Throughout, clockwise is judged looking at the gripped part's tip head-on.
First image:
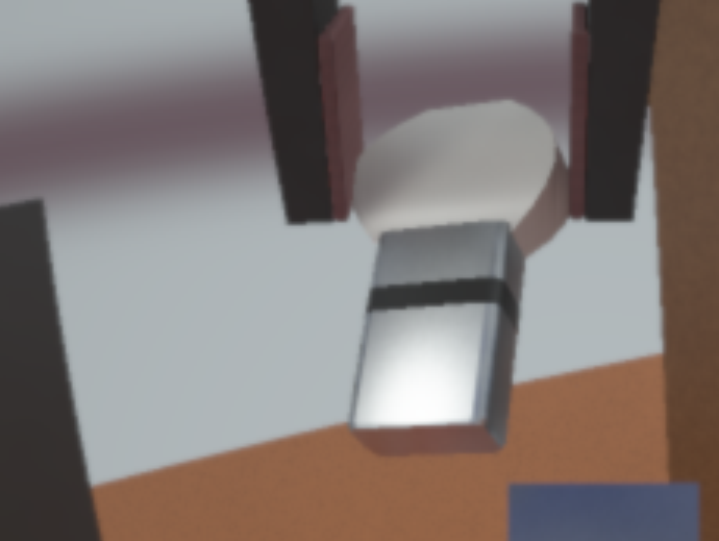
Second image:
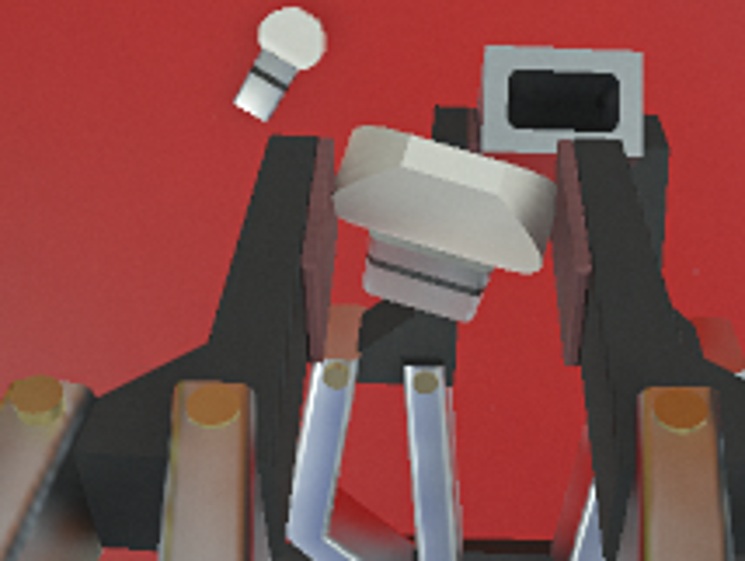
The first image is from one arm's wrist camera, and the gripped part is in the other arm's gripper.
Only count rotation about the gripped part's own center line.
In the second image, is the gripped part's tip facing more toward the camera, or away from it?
Away
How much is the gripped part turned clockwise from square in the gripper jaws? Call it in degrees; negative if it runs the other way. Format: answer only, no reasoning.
-15.6
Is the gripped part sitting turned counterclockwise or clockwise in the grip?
Counterclockwise
